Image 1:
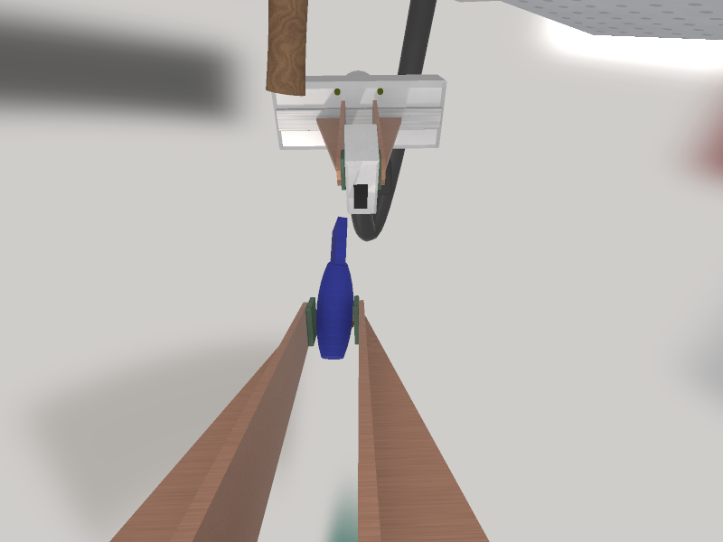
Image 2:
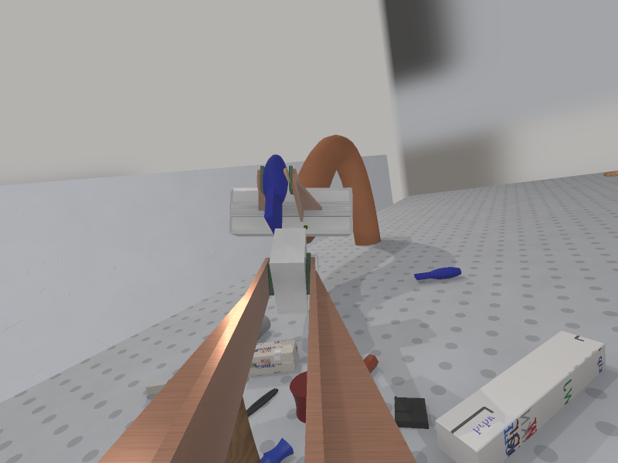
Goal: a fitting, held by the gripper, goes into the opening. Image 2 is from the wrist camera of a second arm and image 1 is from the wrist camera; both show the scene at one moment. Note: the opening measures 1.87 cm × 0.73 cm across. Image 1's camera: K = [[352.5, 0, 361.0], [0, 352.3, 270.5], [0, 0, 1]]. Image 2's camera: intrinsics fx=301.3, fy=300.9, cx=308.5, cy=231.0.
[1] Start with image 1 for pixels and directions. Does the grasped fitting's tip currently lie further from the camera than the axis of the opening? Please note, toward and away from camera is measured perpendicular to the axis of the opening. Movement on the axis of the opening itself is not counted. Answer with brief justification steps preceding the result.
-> Tip at [339, 224], opening at [360, 197]
Gap along the axis ≈ 13.9 mm
Pushed straight in, it lands at [339, 204]
Its miss has a component of 6.9 px further from the camera
Scale that way ≈ 1.26 px/mm
Offset = 6.9 / 1.26 = 5.5 mm
Final answer: Yes
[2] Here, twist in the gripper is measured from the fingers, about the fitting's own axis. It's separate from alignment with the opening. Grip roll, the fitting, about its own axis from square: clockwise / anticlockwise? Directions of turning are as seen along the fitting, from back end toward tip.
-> Clockwise
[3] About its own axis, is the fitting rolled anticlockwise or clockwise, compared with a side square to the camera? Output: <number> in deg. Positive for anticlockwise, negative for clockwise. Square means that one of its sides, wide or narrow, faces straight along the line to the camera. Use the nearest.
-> -9
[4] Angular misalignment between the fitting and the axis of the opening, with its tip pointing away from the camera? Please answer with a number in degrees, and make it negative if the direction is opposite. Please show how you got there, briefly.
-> If it were straight, the fitting would be seen about 52° from end-on
It's seen about 61° from end-on
Its back end leans 61 - 52 = 9° further from the camera, so its tip points nearer to the camera
Final answer: -9
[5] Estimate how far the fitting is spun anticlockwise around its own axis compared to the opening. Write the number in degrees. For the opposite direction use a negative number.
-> -14
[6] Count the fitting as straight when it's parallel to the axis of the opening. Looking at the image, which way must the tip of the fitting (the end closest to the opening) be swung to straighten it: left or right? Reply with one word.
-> left
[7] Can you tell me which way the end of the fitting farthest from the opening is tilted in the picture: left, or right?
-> Left
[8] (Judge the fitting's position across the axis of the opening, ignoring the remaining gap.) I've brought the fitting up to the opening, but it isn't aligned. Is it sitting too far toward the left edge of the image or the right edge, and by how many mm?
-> The left edge, 11.3 mm
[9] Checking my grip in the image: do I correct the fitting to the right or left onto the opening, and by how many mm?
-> Right, 11.3 mm
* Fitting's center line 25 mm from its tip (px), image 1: [337, 268]
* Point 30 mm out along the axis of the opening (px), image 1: [362, 243]
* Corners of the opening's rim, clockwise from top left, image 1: [353, 184], [367, 184], [367, 208], [354, 208]
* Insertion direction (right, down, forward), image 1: [-0.03, -0.86, 0.51]
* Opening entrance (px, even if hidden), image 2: [291, 247]
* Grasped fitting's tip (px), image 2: [273, 226]
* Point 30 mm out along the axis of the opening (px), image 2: [294, 217]
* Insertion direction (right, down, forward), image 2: [-0.02, 0.62, -0.78]
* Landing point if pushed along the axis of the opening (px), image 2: [270, 241]
